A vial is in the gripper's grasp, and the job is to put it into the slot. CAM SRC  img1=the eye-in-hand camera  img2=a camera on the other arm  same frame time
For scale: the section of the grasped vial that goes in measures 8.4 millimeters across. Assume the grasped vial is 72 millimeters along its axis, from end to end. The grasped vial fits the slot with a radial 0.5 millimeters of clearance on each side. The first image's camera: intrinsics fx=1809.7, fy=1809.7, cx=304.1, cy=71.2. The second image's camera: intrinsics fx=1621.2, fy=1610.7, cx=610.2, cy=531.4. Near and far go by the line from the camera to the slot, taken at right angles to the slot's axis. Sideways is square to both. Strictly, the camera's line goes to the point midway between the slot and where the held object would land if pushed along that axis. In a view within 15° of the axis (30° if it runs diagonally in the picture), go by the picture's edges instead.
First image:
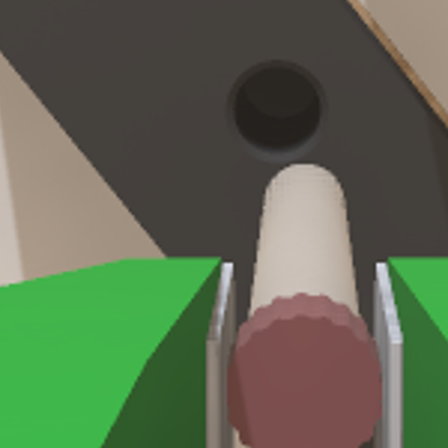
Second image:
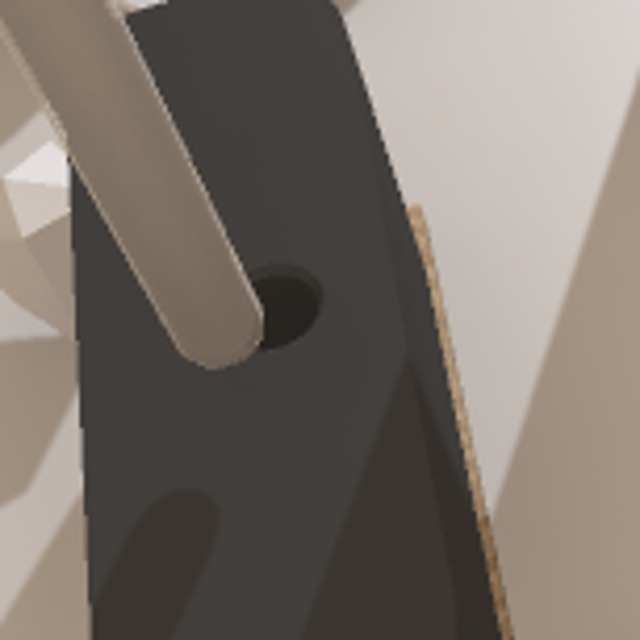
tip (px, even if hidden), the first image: [304, 202]
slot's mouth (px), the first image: [277, 111]
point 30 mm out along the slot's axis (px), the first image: [272, 152]
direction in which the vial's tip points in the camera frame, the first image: [0.00, -0.10, 0.99]
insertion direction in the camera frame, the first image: [0.00, -0.10, 0.99]
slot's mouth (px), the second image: [269, 307]
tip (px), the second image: [223, 335]
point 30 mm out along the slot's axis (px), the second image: [161, 77]
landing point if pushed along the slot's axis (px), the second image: [247, 381]
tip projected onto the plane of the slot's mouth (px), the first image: [304, 190]
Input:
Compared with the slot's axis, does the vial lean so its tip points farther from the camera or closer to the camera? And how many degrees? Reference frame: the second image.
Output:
0.0 degrees
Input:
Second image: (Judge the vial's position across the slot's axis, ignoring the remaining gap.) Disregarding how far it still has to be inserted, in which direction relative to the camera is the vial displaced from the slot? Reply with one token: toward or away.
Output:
toward
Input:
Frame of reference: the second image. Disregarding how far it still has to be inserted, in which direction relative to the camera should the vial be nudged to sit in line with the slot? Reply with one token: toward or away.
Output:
away
